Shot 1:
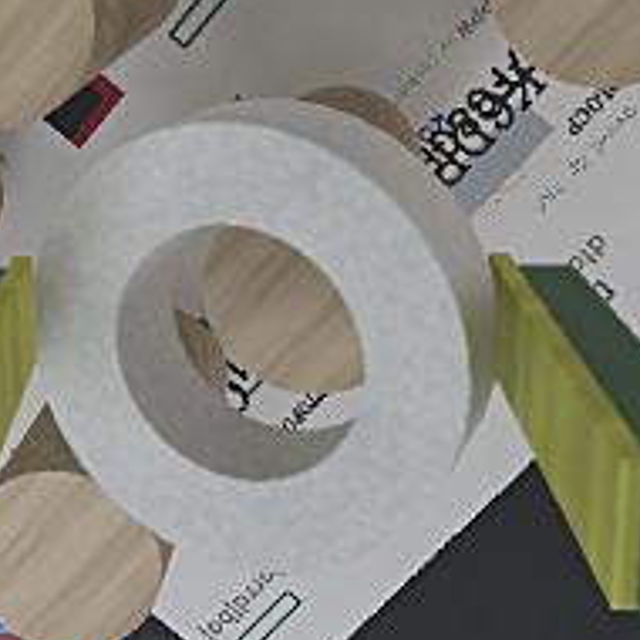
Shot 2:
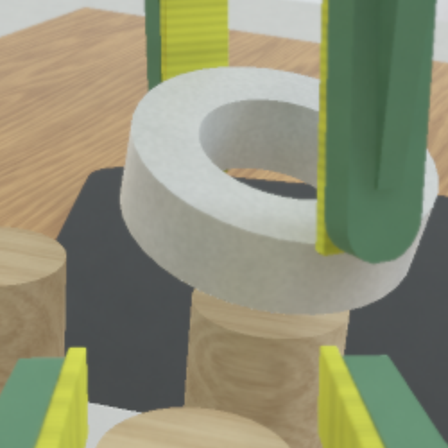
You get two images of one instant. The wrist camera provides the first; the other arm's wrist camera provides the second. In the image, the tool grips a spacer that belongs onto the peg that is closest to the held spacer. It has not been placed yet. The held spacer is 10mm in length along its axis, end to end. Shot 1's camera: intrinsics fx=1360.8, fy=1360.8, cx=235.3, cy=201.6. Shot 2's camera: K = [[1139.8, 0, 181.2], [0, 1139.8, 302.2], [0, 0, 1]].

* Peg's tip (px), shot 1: (310, 292)
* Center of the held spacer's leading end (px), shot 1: (284, 313)
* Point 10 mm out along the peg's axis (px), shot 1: (301, 330)
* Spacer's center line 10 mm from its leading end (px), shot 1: (238, 353)
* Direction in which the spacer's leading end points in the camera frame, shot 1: [0.40, -0.24, 0.89]
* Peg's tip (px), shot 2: (270, 301)
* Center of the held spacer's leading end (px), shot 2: (267, 217)
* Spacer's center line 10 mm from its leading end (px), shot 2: (285, 150)
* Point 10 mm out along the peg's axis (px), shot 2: (278, 231)
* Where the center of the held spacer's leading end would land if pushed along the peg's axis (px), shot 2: (258, 308)
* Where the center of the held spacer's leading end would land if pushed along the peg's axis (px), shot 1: (297, 266)
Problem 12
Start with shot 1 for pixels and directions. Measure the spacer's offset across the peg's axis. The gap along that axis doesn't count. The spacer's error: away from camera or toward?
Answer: Toward the camera.
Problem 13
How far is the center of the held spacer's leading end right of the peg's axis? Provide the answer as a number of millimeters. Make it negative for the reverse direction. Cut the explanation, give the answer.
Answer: -1.8
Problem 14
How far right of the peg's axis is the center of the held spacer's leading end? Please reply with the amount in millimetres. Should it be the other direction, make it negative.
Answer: -1.8
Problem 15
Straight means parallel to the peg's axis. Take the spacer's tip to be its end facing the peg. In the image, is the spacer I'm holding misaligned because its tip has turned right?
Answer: Yes
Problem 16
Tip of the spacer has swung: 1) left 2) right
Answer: 2
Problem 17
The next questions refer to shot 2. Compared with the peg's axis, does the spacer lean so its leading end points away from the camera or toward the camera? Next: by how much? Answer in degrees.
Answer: Away, 14°
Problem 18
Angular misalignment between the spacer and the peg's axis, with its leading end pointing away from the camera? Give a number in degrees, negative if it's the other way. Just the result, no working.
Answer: 14
